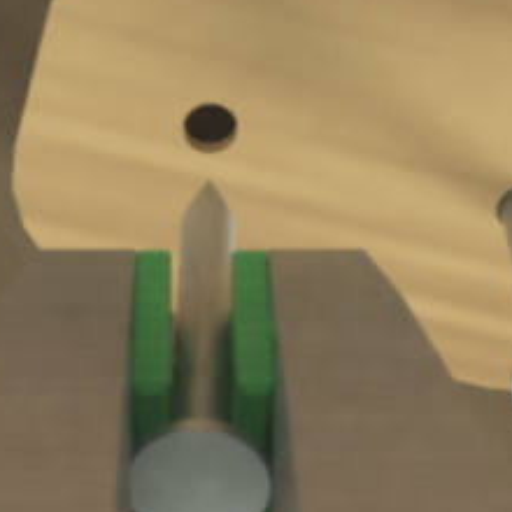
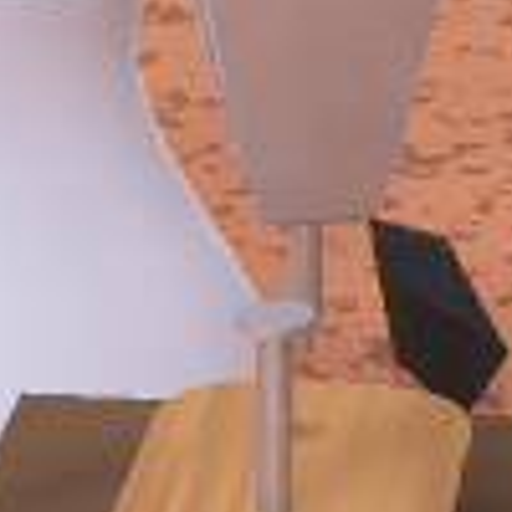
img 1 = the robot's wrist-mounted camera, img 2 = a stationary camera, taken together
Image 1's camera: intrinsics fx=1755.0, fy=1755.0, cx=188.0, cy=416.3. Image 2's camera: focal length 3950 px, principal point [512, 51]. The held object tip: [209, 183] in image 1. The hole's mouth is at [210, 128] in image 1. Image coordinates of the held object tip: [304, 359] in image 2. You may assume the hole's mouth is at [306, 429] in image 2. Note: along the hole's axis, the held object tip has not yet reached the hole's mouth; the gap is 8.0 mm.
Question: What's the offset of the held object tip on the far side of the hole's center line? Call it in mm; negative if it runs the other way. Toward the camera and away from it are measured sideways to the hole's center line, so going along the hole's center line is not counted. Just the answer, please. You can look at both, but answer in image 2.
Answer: 0.1

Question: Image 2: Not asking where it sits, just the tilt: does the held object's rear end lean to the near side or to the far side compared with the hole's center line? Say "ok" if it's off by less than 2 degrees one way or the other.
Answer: ok

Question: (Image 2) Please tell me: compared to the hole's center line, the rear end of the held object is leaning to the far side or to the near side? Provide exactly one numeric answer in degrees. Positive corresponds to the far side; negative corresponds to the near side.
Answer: 1
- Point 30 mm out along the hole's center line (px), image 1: [212, 359]
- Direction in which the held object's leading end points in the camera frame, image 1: [0.03, -0.60, 0.80]
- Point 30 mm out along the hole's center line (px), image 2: [307, 162]
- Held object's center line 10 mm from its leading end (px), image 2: [305, 269]
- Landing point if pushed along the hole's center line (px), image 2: [304, 429]
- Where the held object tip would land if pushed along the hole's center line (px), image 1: [208, 130]

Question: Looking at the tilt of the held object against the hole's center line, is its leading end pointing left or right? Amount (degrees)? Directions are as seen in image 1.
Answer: Right, 1 degree
